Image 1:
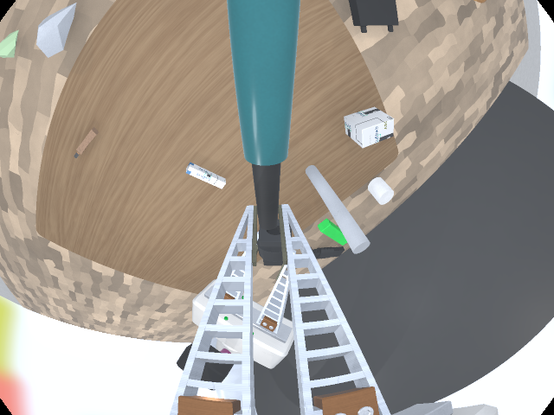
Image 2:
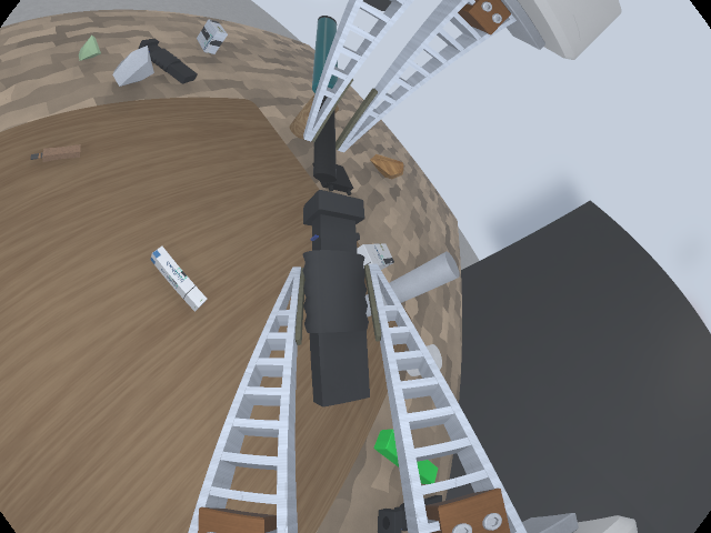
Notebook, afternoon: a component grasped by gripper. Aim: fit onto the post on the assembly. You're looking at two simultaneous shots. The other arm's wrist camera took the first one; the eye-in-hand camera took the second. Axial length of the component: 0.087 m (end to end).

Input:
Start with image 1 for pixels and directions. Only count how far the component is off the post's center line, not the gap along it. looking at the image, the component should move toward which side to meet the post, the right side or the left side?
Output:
the left side
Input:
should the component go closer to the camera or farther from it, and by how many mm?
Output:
closer to the camera, 1 mm
